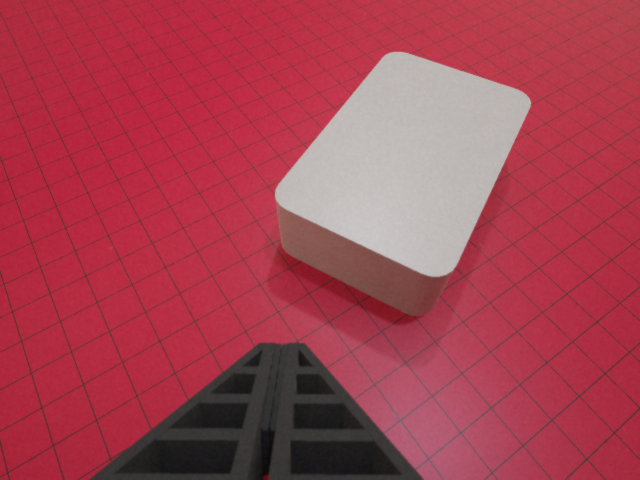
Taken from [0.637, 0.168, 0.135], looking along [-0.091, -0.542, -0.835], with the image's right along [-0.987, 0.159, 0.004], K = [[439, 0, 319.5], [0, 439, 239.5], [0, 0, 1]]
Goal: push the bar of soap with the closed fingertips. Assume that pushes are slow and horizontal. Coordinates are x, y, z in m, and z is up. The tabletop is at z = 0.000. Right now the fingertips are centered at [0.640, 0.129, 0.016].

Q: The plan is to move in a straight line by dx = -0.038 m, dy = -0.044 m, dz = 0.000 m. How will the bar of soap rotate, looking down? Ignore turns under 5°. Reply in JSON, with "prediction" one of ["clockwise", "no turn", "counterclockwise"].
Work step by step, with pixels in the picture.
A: The push goes from [282, 362] to [379, 218].
In the picture, it goes mostly up.
The center of mass is at [406, 169].
The push's line passes through the center of mass.
Pushing up, through the center of mass, slides it with almost no turn.
Answer: {"prediction": "no turn"}

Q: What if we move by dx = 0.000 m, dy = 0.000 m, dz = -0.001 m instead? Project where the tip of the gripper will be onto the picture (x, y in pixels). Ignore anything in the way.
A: [282, 364]

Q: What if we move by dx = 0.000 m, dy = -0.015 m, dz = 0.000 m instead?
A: [276, 313]
